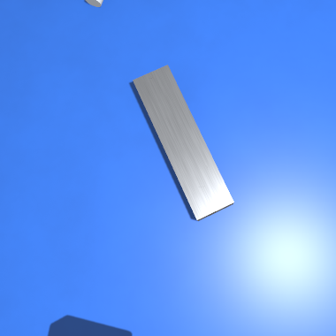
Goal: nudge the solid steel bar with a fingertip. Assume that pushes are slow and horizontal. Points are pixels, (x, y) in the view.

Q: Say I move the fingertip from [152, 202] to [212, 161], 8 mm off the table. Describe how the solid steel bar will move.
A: It slides, and turns counterclockwise by about 30° (seen from above).
